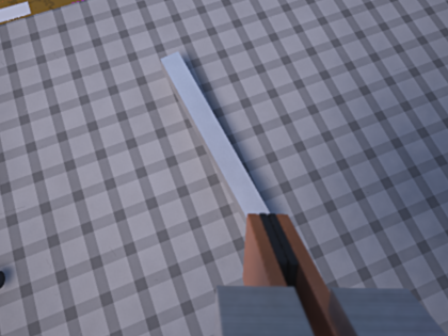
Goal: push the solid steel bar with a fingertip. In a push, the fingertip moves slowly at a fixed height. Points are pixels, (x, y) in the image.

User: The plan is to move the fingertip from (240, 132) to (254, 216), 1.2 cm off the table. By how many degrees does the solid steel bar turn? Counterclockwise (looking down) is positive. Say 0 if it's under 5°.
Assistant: -10
